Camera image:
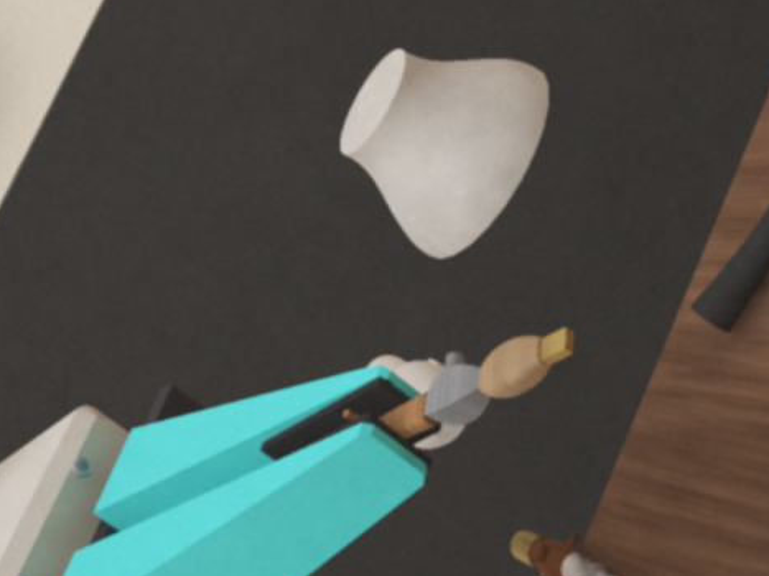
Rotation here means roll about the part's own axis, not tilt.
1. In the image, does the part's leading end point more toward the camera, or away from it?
toward
